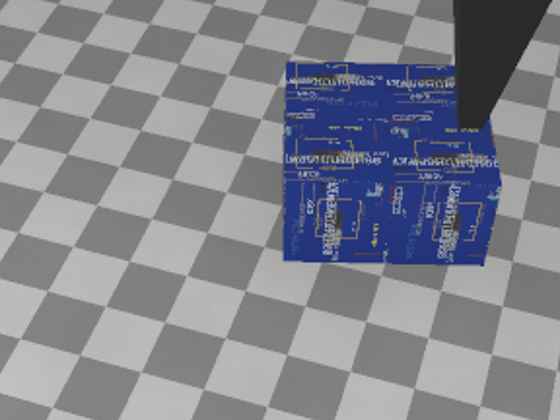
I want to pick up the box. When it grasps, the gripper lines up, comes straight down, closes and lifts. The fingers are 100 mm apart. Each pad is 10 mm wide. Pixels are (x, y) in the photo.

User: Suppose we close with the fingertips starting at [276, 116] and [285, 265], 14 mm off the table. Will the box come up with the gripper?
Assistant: Yes
